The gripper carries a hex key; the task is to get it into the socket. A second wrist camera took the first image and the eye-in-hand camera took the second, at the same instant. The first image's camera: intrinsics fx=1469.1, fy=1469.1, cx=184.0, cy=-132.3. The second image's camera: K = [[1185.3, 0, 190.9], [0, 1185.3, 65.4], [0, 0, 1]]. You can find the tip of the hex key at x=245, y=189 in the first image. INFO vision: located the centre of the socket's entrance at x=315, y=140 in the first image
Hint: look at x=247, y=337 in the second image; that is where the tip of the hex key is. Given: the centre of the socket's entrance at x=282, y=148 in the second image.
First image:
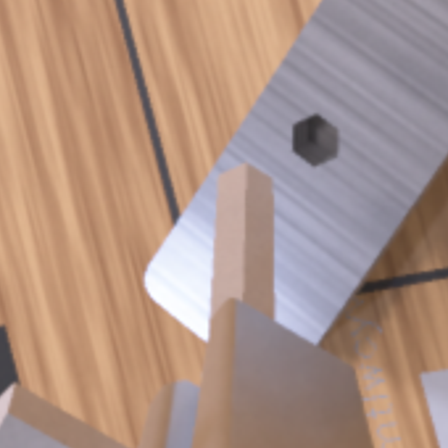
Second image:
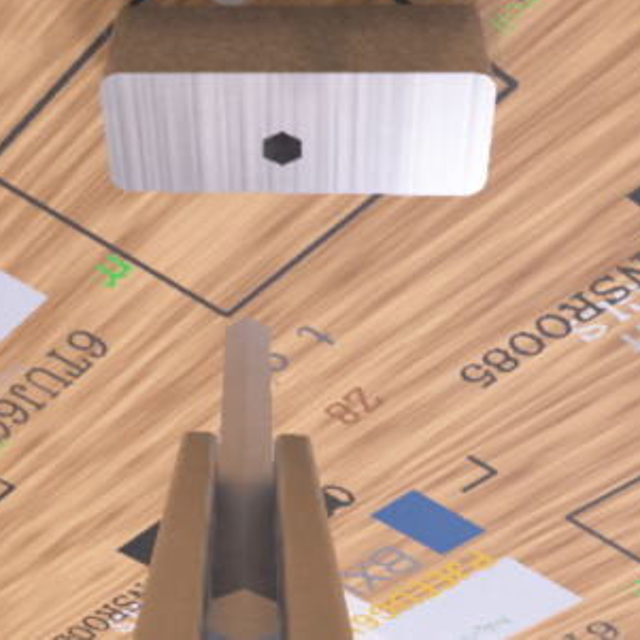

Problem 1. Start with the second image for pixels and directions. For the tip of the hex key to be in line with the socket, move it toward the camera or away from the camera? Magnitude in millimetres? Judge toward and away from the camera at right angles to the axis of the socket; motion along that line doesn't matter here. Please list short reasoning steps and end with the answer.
The second image: tip at x=247, y=337, socket at x=282, y=148
The first image: tip at x=245, y=189, socket at x=315, y=140
Let g be the gap along the axis, d the offset away from the second image's camera, and s the offset to the right in the second image
s ≈ -4.3 mm
In the second image it looks 27.2 mm out along the axis: 0.65 g + 0.76 d + 0.01 s = 27.2
In the first image it looks -0.2 mm across the axis (down is positive): -0.96 d + 0.28 s = -0.2
Solving: g = 43.1 mm, d = -1.0 mm
Answer: away, 1.0 mm

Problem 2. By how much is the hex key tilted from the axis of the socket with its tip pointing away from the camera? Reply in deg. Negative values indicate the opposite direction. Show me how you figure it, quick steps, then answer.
If it were straight, the hex key would be seen about 49° from end-on
It's seen about 28° from end-on
Its rear end leans 49 - 28 = 21° toward the camera, so its tip points away from the camera
Answer: 21

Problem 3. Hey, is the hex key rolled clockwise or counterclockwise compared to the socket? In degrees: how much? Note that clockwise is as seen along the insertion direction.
clockwise, 2°

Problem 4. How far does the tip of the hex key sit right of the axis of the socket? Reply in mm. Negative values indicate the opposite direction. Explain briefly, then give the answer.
Tip at x=247, y=337, socket at x=282, y=148
Gap along the axis ≈ 43.4 mm
Pushed straight in, it lands at x=257, y=143
Its miss has a component of 25.1 px left
Scale that way ≈ 5.79 px/mm
Offset = 25.1 / 5.79 = 4.3 mm
Answer: -4.3

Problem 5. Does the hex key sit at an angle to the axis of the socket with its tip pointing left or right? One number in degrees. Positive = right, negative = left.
-1
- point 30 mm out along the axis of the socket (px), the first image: x=252, y=186
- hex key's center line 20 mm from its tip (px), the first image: x=242, y=280
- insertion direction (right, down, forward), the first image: [0.35, -0.02, 0.94]
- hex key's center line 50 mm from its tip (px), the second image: x=244, y=568
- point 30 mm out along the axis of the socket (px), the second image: x=279, y=275
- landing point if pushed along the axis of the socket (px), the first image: x=338, y=121
